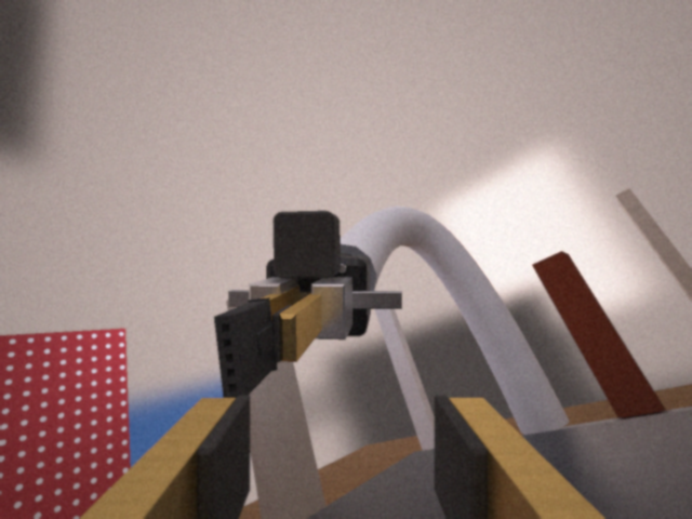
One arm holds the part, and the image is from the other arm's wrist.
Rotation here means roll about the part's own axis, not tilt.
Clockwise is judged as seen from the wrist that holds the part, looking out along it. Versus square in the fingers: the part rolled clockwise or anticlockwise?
Clockwise
